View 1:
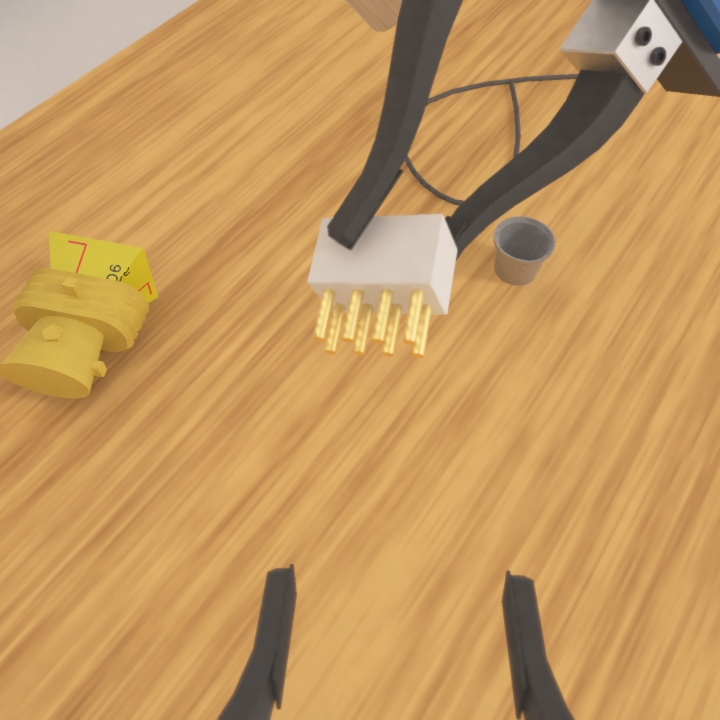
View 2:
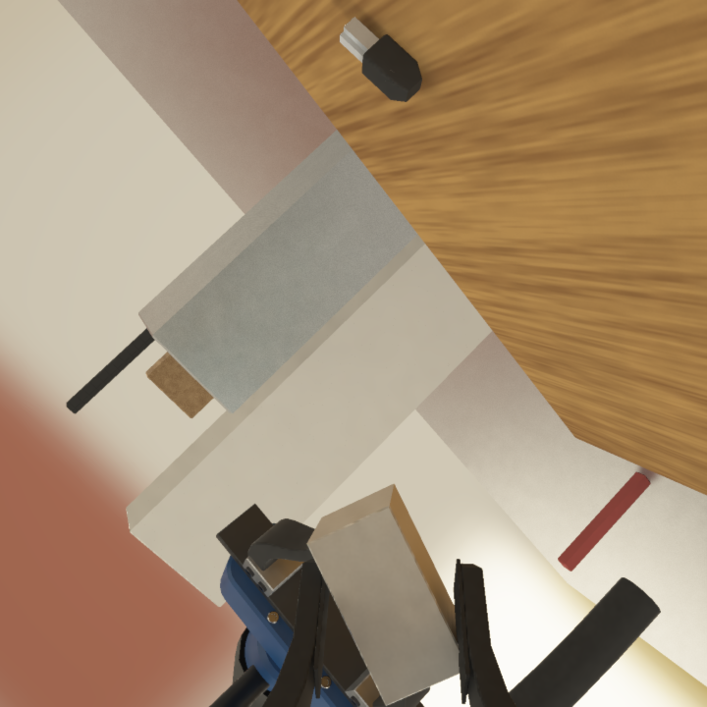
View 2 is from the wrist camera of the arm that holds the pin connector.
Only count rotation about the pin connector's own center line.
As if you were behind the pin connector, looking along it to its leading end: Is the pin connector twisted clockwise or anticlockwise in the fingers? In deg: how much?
Anticlockwise, 27°
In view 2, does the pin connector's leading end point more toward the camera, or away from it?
Away
